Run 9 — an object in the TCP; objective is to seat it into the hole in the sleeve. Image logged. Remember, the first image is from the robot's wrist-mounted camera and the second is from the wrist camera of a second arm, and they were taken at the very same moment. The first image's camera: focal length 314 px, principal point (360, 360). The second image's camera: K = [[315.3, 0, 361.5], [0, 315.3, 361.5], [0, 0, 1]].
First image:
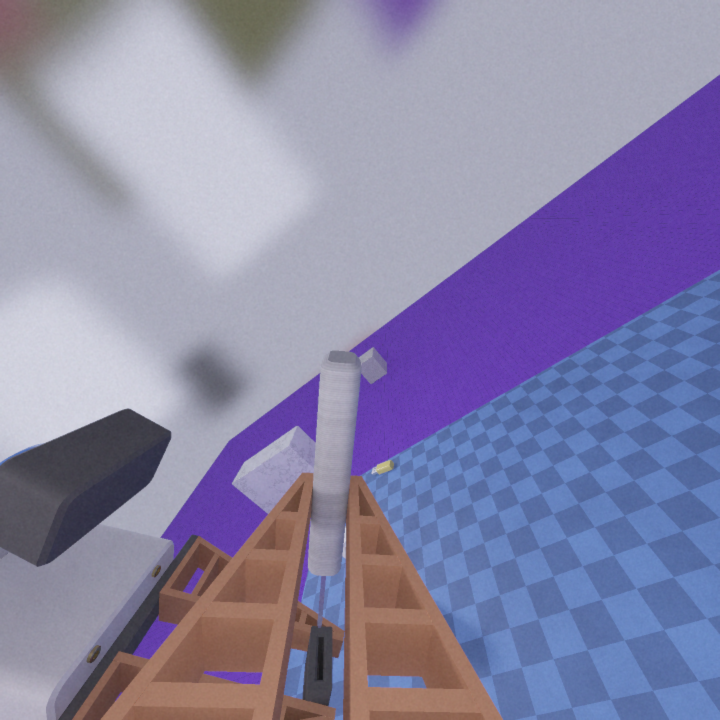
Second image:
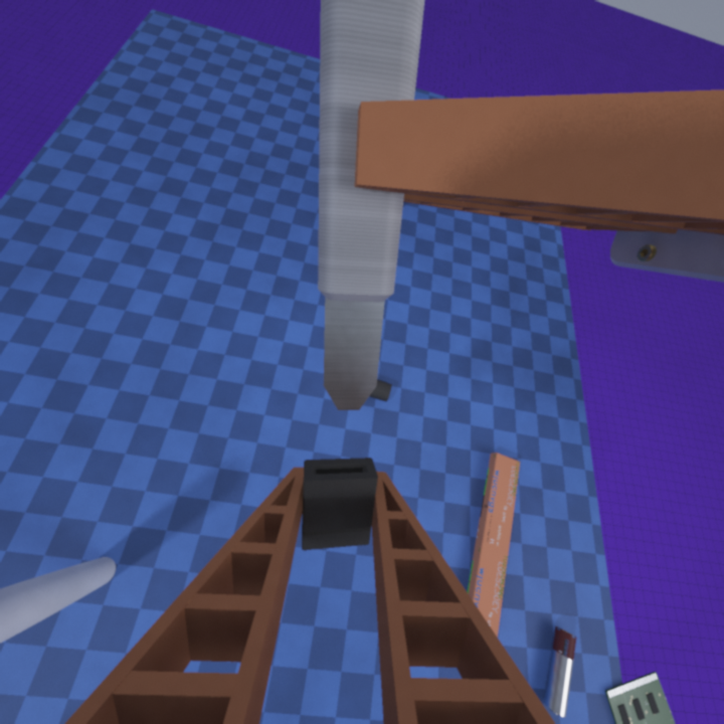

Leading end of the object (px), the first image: (320, 619)
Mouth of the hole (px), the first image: (320, 655)
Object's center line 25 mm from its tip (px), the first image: (324, 572)
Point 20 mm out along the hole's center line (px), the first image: (326, 623)
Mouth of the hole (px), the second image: (340, 468)
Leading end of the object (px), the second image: (348, 409)
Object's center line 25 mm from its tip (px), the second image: (353, 324)
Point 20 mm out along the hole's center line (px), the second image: (344, 413)
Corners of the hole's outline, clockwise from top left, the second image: (315, 466), (363, 465), (364, 470), (316, 472)
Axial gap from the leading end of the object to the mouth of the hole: 23 mm
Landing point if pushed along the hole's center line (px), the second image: (343, 475)
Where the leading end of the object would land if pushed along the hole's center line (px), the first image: (313, 657)
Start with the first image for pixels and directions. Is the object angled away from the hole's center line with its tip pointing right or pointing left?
Right
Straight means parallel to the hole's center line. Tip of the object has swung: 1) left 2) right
2
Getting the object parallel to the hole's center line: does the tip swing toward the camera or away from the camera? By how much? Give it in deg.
1.4 deg away
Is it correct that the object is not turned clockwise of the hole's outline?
No
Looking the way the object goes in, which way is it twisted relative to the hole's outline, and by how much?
Clockwise, 2.7°
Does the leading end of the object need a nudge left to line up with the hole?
No
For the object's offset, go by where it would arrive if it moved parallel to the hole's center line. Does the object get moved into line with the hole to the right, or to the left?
right
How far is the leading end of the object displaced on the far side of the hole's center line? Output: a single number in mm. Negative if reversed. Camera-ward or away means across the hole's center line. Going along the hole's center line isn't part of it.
-1
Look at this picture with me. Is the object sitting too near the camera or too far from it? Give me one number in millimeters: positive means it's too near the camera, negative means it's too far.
+1 mm
